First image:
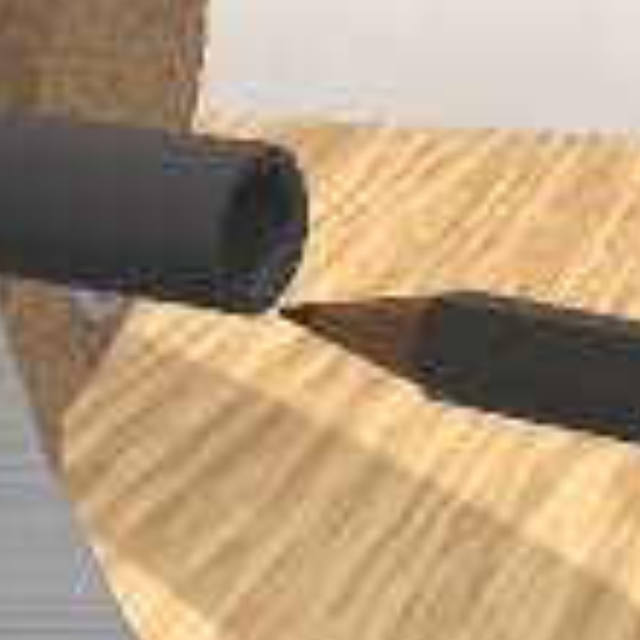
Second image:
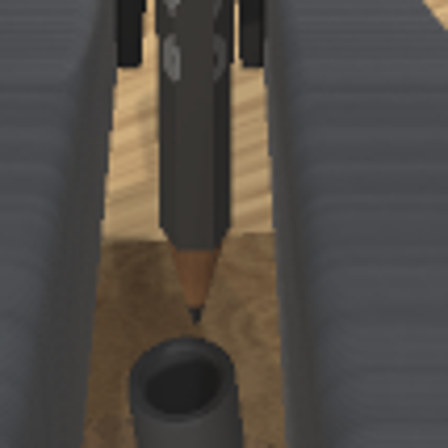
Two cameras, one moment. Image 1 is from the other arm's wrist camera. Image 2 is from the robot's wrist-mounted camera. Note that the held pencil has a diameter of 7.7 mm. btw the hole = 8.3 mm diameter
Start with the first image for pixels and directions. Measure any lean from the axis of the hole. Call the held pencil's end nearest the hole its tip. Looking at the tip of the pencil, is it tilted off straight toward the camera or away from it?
Away
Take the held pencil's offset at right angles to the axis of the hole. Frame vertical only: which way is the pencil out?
Toward the bottom
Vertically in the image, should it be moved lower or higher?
Higher
